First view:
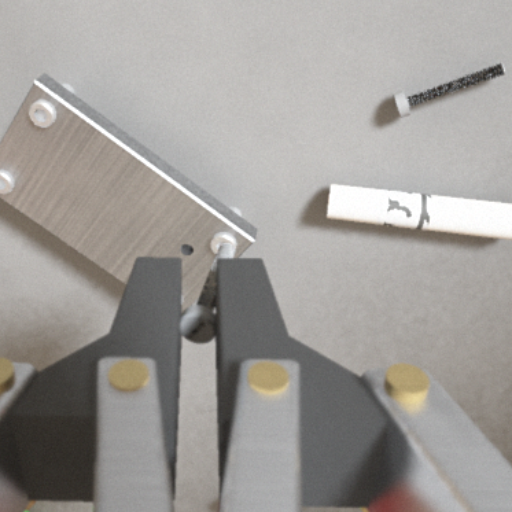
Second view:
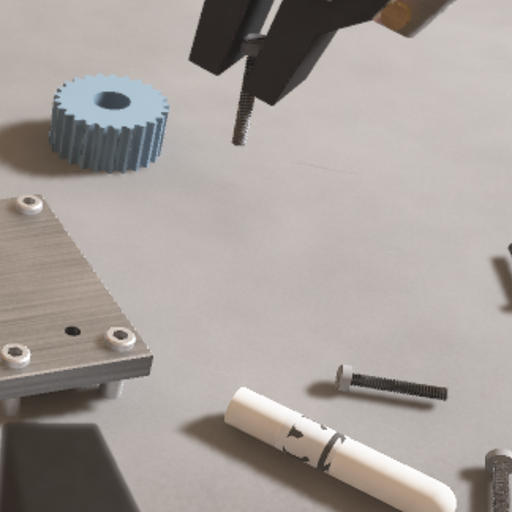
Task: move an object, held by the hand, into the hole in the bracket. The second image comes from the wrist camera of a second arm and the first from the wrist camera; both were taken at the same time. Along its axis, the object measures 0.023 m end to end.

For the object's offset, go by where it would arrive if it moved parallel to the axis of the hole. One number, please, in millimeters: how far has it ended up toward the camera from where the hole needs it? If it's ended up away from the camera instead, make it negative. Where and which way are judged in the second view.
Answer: -19.1 mm
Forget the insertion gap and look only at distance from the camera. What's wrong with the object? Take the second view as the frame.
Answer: Too far from the camera.
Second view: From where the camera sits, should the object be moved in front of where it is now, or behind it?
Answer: in front
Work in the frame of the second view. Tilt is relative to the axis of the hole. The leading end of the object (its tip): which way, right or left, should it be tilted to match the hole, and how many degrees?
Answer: Left, 3°
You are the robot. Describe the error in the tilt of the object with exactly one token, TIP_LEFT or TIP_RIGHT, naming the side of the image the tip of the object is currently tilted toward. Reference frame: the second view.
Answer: TIP_RIGHT
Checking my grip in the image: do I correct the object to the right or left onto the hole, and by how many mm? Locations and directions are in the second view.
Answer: Left, 25.7 mm
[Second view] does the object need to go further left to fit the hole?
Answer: yes
